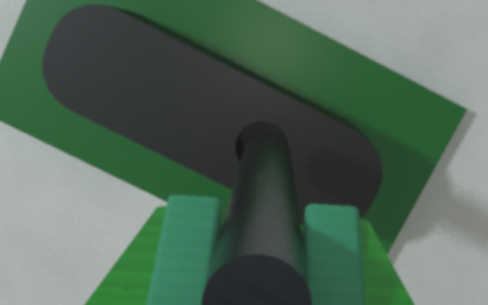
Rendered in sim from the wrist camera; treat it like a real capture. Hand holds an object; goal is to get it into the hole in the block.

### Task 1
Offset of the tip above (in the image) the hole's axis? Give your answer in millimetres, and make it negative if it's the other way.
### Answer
+1.0
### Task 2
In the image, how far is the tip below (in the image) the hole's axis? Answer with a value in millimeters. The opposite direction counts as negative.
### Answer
-1.0
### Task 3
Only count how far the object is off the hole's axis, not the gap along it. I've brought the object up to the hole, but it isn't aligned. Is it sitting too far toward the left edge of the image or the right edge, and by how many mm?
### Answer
The right edge, 1.3 mm
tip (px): (267, 155)
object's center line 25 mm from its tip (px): (265, 181)
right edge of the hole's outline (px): (288, 147)
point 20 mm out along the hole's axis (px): (259, 163)
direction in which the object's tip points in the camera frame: [-0.01, -0.18, 0.98]
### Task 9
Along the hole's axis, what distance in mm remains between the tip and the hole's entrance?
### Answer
Hard to tell from nearly end-on: probably 15 to 31 mm. A side view would settle it.
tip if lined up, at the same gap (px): (260, 161)
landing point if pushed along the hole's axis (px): (267, 142)
